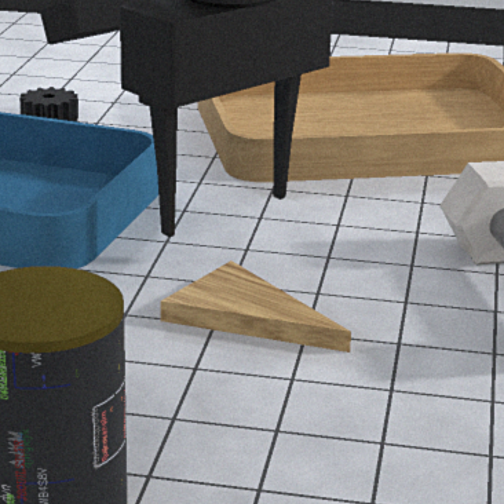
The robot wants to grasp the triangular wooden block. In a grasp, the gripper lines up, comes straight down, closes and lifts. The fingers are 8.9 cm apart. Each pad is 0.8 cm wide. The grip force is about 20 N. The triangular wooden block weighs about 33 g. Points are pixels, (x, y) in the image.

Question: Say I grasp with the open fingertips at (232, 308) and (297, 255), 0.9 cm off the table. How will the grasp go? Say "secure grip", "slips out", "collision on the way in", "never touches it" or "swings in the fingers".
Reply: collision on the way in
